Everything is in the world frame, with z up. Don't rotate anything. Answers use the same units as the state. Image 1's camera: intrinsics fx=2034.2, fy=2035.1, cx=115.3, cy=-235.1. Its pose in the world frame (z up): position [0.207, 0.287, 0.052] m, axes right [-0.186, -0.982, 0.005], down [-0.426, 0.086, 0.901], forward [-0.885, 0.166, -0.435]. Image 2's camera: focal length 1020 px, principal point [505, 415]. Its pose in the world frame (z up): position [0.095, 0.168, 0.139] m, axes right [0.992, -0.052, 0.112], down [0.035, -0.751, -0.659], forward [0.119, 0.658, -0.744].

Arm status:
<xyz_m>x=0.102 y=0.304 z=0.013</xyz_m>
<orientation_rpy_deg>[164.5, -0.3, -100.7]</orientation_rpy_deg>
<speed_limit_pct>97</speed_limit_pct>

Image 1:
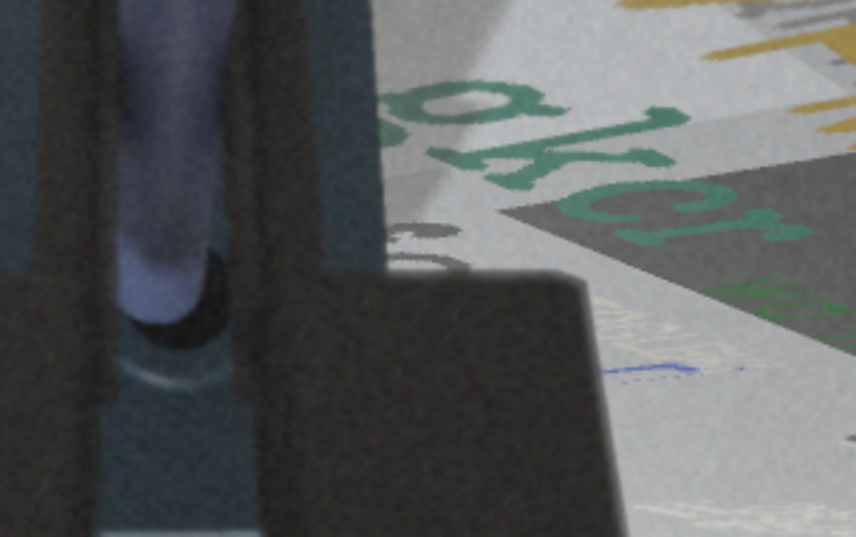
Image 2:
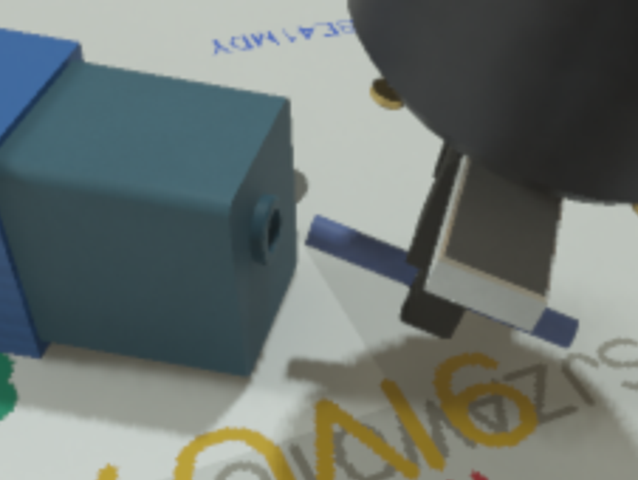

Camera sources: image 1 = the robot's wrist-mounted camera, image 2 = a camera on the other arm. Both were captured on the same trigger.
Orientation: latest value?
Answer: [164.5, -0.3, -100.7]
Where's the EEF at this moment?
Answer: x=0.102 y=0.304 z=0.013
